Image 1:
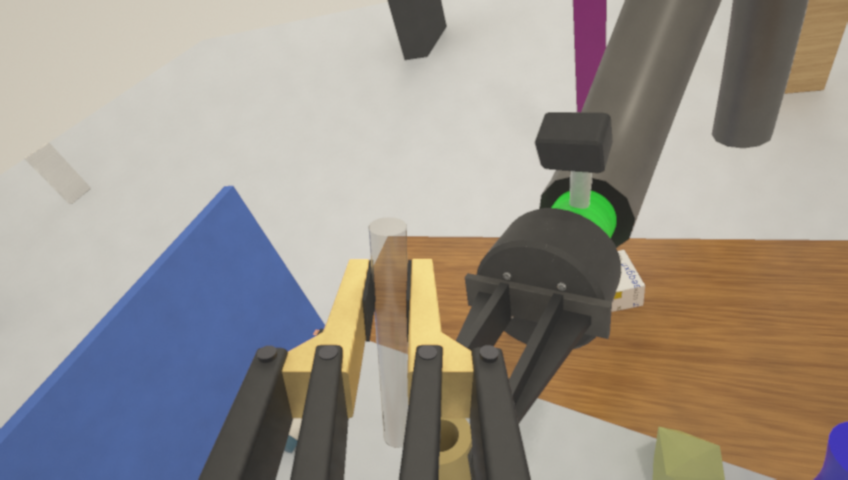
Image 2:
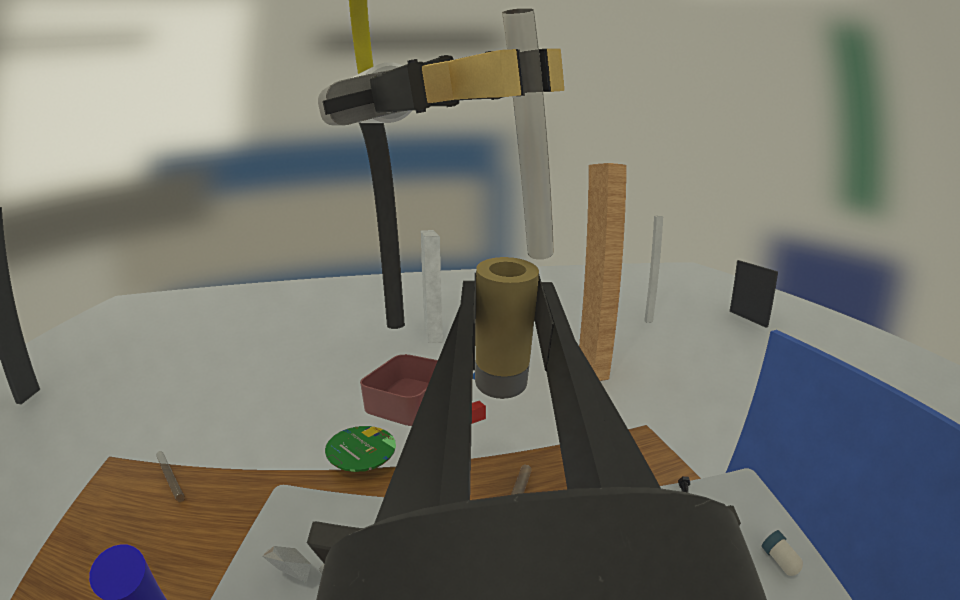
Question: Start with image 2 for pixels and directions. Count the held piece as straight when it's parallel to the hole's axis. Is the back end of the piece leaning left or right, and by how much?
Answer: Left, 7.5°
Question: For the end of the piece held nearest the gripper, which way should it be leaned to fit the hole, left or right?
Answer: right
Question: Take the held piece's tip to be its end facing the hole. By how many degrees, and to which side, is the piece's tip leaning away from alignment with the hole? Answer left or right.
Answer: 7.5 degrees, right
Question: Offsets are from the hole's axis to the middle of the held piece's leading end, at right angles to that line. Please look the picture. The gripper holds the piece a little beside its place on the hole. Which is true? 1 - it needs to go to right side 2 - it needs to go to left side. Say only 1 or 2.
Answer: 2
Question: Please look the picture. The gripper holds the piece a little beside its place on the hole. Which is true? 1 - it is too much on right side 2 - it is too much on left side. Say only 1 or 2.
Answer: 1
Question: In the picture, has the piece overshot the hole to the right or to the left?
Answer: It has overshot to the right.
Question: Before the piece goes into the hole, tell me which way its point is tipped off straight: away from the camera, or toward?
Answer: Away
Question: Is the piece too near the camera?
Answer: No
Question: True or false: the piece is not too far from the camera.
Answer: False
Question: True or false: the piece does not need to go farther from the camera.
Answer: True
